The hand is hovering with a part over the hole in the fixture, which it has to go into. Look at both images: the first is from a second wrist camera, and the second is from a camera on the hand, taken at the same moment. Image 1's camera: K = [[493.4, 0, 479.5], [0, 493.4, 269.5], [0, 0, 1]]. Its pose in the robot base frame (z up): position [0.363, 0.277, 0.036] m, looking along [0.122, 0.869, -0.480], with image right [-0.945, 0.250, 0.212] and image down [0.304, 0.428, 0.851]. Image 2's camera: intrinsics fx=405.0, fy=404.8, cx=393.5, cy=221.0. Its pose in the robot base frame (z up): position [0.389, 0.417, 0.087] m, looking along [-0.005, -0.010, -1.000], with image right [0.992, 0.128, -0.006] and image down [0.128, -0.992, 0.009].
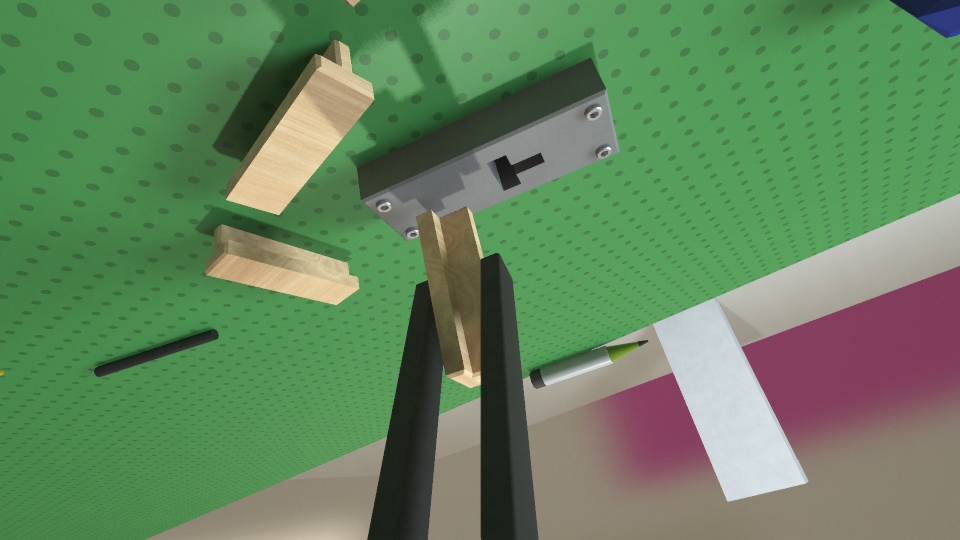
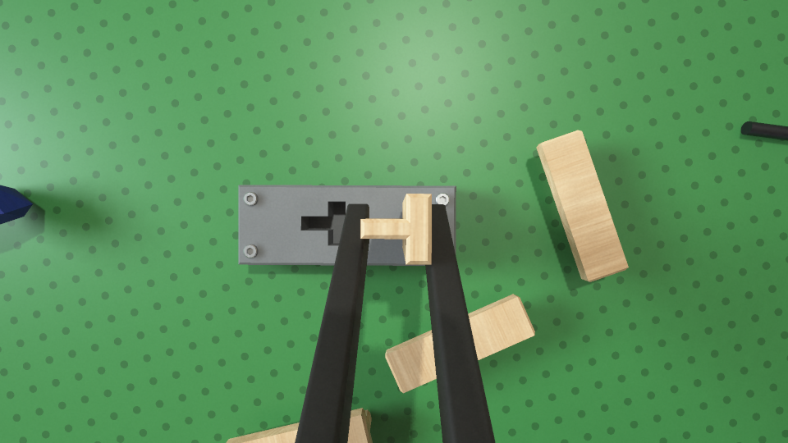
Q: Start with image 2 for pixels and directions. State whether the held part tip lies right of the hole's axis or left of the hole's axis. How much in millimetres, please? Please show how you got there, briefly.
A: Tip at [396, 224], hole at [323, 223]
Gap along the axis ≈ 7.5 mm
Pushed straight in, it lands at [396, 224]
Its miss has a component of 73.1 px right
Scale that way ≈ 2.57 px/mm
Offset = 73.1 / 2.57 = 28.4 mm
Final answer: Right, 28.4 mm
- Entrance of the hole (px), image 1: [518, 167]
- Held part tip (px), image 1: [447, 216]
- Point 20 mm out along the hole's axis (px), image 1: [534, 214]
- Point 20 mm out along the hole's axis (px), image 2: [312, 224]
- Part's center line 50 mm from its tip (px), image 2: [396, 228]
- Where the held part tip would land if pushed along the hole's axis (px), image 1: [443, 199]
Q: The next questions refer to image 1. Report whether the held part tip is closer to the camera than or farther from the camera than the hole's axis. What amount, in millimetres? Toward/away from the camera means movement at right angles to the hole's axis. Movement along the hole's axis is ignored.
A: Farther, 5.6 mm
